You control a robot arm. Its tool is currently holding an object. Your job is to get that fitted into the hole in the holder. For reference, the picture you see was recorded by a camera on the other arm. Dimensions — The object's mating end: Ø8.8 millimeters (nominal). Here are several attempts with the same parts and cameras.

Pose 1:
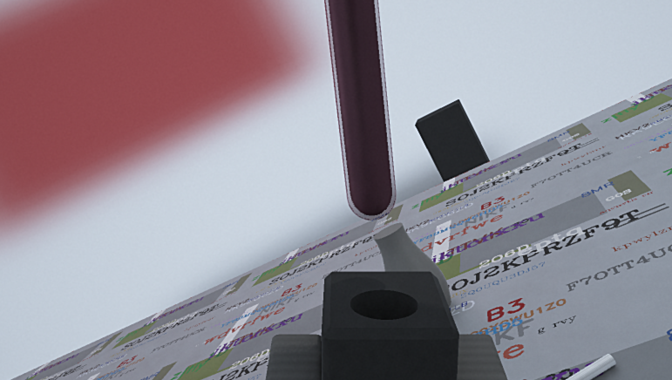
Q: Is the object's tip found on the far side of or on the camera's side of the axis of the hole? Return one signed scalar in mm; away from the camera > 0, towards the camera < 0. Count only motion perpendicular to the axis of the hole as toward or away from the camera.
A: 9.9

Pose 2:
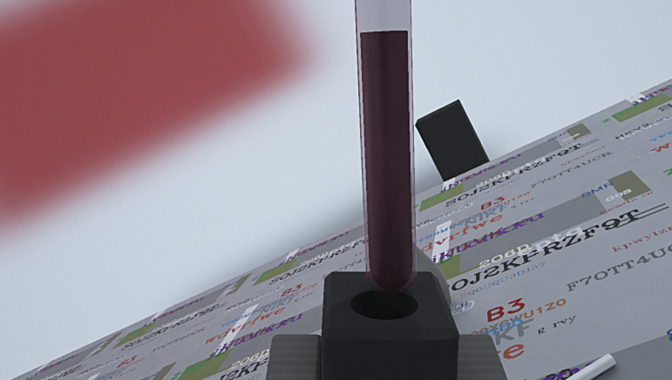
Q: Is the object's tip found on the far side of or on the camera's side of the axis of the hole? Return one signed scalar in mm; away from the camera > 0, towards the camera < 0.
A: 4.5

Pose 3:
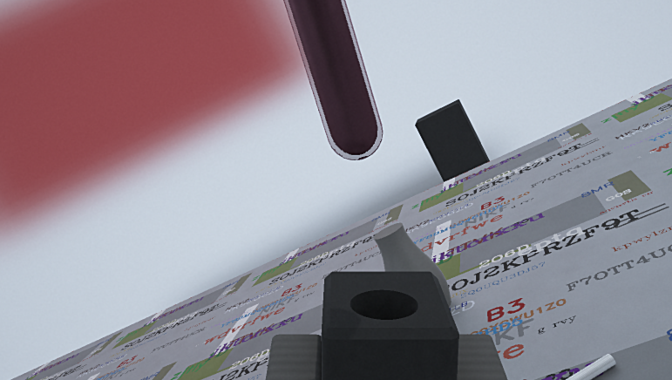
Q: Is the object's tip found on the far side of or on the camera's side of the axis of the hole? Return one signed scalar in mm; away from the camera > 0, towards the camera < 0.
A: -0.7

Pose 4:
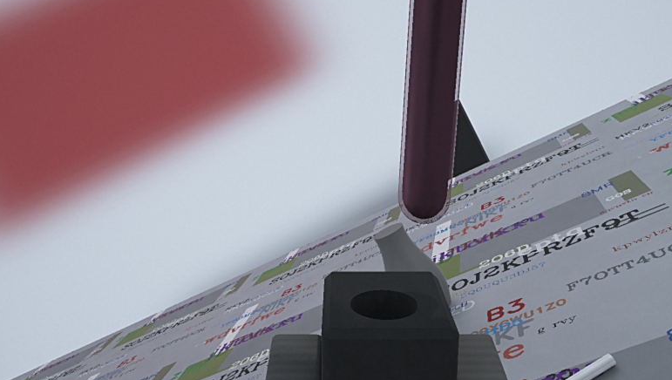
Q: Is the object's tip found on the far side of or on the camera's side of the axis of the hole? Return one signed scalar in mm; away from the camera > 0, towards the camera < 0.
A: 4.5

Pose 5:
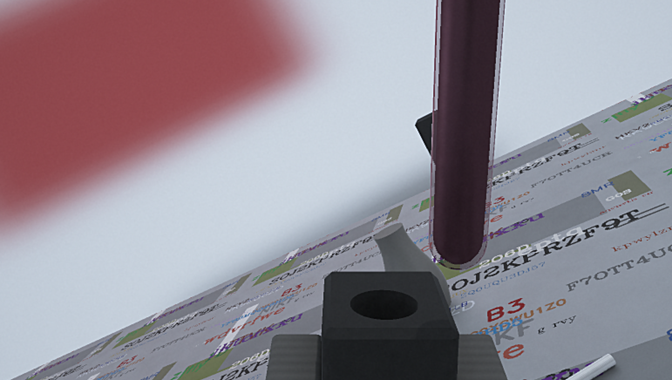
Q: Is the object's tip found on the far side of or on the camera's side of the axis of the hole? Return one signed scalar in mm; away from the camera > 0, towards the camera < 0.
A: -5.3

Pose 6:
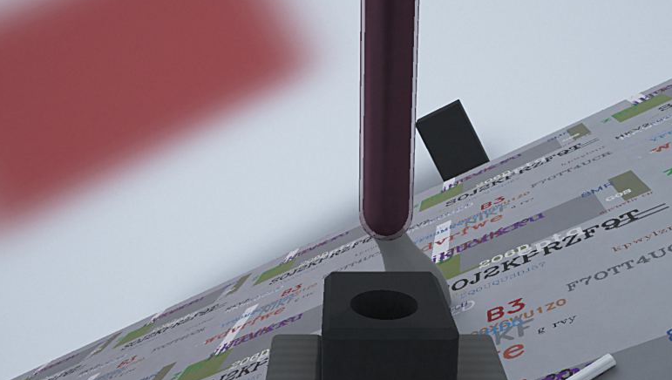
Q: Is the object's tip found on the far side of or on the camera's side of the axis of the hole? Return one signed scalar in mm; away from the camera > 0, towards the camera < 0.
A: 0.0

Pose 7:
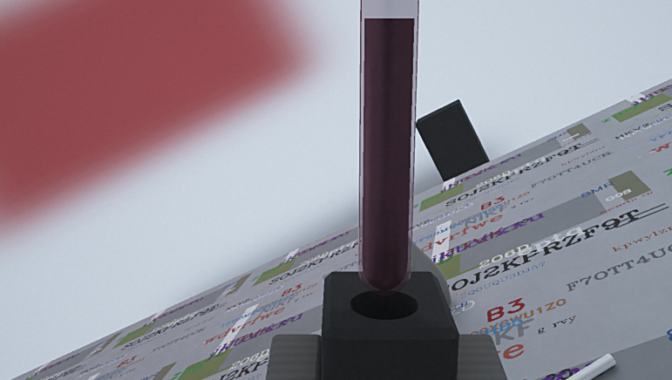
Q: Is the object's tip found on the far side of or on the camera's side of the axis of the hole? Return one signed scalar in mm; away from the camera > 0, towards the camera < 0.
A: 0.0

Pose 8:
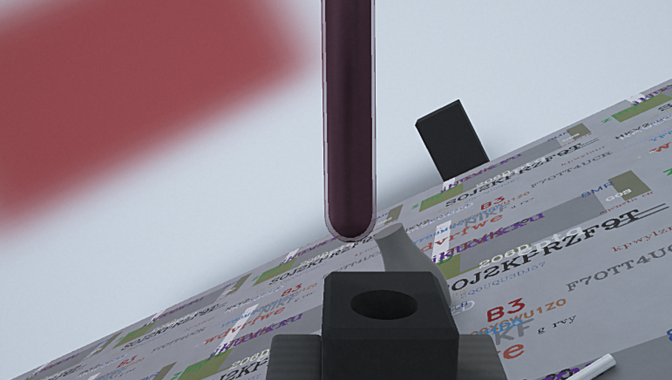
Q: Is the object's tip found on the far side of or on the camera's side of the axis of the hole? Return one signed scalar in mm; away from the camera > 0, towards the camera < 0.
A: 2.8
